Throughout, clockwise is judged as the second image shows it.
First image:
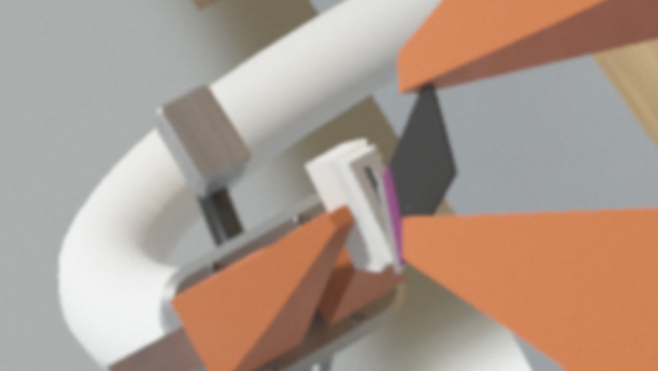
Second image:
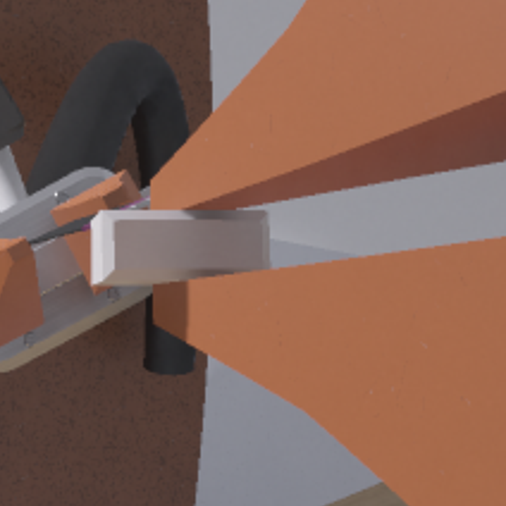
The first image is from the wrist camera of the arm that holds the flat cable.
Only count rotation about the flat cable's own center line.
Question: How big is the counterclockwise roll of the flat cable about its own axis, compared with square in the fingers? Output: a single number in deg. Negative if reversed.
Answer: -6
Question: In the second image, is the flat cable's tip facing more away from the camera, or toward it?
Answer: toward
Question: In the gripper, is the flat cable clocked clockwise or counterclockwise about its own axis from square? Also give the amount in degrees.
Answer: clockwise, 6°
